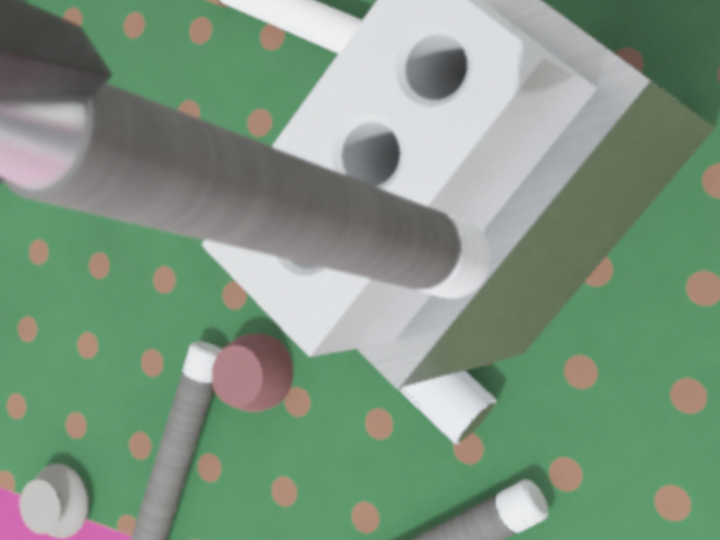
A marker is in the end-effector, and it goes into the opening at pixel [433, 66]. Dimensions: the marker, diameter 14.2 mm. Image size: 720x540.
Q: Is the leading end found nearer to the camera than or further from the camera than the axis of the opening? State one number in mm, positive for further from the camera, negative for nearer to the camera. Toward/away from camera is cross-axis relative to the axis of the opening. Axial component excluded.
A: -27

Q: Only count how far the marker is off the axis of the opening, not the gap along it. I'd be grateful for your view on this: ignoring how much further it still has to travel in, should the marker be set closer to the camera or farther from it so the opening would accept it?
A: farther

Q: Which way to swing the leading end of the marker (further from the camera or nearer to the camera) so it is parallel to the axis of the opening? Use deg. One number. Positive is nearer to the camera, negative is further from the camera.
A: -7

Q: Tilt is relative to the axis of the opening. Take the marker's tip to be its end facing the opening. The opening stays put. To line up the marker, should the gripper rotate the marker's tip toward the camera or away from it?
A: Rotate the tip 7° away from the camera.
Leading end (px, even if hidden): (455, 258)
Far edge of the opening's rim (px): (403, 60)
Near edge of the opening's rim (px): (464, 71)
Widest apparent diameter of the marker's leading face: 68 px
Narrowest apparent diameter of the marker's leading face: 61 px
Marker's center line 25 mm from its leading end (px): (389, 238)
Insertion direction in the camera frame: [0.48, 0.07, 0.88]
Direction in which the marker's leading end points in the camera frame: [0.55, 0.20, 0.81]
